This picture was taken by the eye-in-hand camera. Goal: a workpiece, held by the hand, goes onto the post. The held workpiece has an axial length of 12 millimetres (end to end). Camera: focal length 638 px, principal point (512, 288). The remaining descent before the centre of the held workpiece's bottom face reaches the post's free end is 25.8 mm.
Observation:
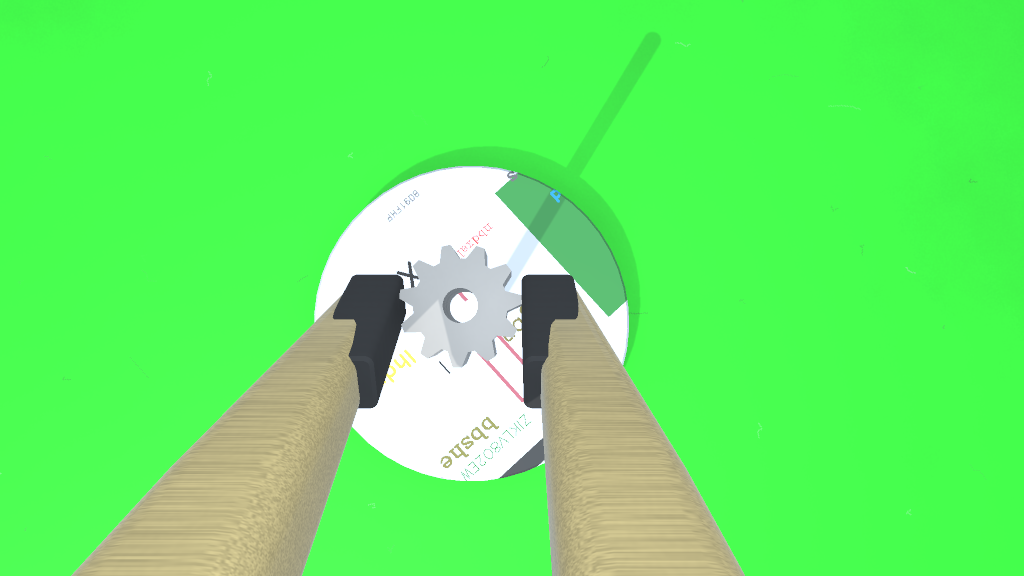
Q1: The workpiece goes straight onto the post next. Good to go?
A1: Yes. It's lined up and straight, so guide it straight on.

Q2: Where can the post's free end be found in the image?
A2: (474, 309)

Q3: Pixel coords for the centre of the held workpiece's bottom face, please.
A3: (465, 307)

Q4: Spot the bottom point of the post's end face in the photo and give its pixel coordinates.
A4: (474, 321)

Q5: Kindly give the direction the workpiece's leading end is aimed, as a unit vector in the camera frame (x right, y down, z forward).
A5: [0.00, 0.06, 1.00]

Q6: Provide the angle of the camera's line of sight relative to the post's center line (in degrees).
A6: 3.6

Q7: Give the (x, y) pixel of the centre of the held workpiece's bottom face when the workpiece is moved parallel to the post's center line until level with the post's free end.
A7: (474, 310)

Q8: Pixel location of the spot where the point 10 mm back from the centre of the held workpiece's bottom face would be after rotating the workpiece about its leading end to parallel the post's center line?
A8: (461, 306)
